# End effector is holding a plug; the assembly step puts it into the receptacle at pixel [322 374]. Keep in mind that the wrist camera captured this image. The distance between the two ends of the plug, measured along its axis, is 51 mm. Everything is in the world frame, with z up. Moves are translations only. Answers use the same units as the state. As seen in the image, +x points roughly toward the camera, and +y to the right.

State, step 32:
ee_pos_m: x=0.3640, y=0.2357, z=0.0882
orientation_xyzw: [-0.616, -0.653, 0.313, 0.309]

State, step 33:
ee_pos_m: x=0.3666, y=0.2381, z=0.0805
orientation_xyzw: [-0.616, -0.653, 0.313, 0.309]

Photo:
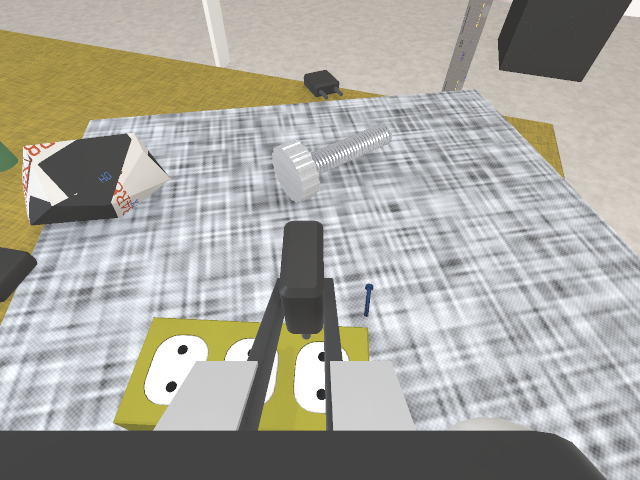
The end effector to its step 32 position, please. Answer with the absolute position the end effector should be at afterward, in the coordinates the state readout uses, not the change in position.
x=0.3640, y=0.2357, z=0.0882

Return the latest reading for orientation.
[-0.616, -0.653, 0.313, 0.309]
